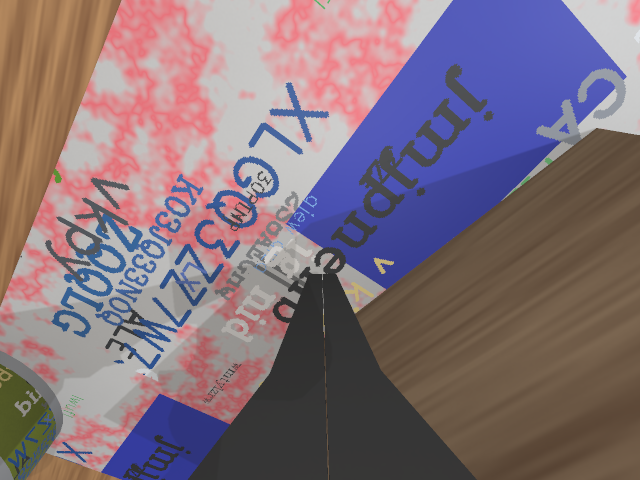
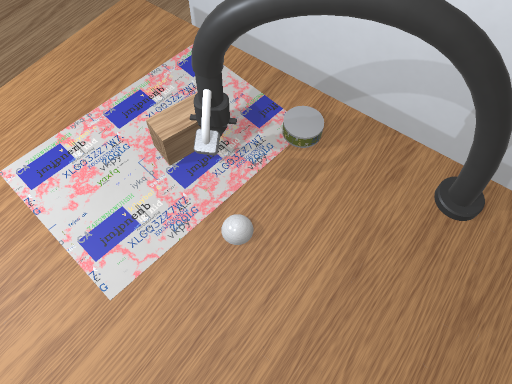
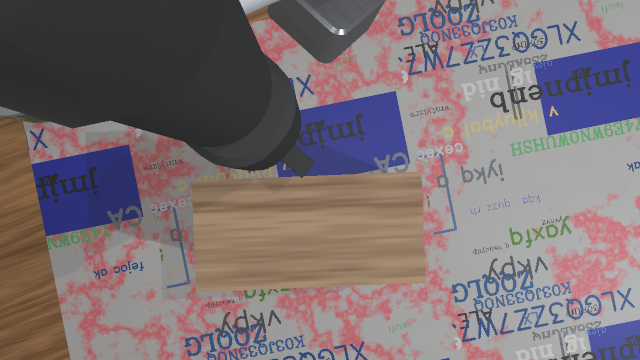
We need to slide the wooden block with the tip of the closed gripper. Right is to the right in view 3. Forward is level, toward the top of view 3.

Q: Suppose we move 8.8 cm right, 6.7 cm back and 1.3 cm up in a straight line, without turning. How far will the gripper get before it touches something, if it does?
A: About 2.2 cm
